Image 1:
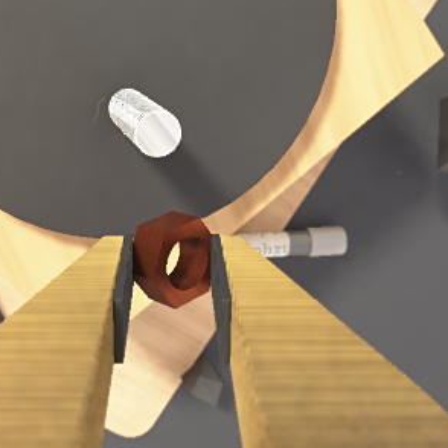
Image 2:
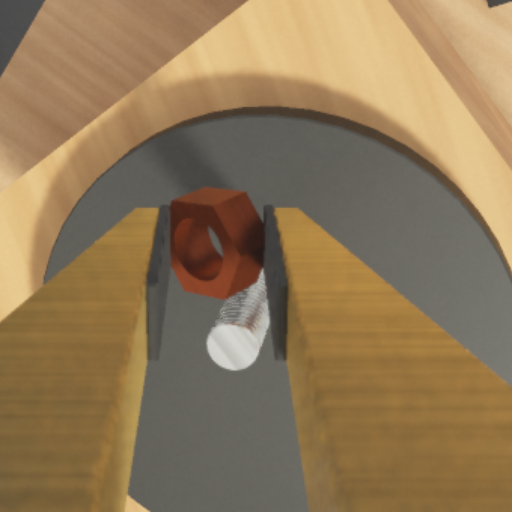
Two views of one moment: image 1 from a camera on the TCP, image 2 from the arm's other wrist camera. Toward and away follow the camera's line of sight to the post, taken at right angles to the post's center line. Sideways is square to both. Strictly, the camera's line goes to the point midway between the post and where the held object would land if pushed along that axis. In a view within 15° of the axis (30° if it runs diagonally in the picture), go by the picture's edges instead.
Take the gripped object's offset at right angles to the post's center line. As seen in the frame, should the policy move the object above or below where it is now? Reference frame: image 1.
Above
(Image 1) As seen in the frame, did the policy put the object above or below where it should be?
Below
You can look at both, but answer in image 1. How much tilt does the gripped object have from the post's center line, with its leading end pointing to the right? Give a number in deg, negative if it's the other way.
-28.8
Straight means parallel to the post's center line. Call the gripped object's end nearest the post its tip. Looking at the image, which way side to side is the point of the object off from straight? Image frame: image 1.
Left
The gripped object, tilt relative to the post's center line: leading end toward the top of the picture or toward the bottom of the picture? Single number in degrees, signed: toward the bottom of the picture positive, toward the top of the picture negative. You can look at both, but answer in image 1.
+2.1
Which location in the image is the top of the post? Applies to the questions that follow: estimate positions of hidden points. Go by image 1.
(158, 134)
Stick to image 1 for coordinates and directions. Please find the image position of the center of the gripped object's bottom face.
(159, 254)
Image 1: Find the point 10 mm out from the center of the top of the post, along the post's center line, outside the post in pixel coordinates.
(169, 143)
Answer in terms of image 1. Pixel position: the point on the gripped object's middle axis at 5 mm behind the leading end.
(175, 259)
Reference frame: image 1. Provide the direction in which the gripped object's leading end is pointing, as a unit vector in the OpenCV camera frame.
[-0.66, -0.15, 0.73]
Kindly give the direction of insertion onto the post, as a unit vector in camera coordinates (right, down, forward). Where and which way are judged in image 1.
[-0.22, -0.24, 0.95]
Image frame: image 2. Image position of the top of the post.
(231, 347)
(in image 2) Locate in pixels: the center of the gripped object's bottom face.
(231, 233)
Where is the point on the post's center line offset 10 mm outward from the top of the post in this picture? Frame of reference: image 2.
(219, 374)
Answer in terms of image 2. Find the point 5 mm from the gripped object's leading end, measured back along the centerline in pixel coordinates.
(212, 243)
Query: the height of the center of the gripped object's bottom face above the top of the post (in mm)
4.4 mm
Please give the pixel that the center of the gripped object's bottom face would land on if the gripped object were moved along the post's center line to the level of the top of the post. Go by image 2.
(237, 224)
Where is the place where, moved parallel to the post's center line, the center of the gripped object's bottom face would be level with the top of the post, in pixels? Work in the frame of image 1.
(155, 247)
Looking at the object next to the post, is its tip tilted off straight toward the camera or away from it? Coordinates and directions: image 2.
Its tip is tilted off toward the camera.
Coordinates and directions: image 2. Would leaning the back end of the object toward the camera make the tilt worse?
No
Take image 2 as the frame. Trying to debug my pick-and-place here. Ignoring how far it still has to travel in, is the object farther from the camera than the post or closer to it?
Closer
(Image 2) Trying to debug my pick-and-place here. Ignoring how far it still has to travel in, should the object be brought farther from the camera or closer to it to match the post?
Farther
